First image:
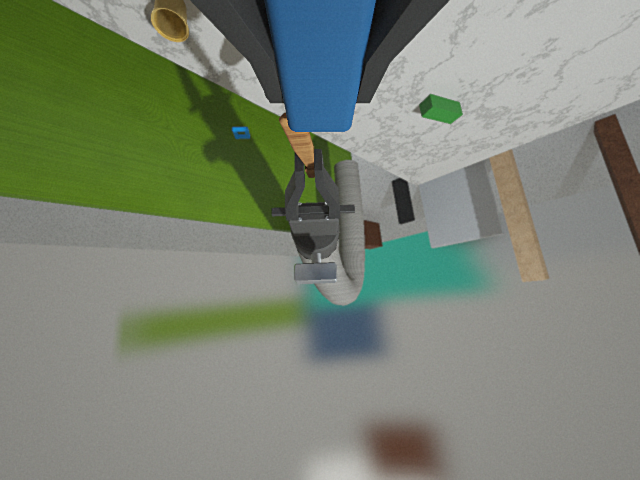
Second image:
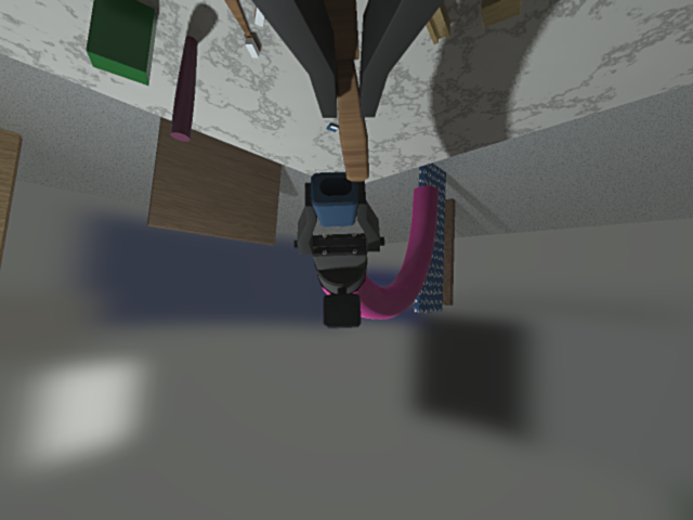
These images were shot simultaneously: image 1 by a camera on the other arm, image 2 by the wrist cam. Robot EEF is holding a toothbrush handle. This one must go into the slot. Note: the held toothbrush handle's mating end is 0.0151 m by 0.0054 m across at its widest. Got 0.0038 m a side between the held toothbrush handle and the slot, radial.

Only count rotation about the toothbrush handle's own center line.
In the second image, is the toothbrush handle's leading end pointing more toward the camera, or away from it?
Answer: Away
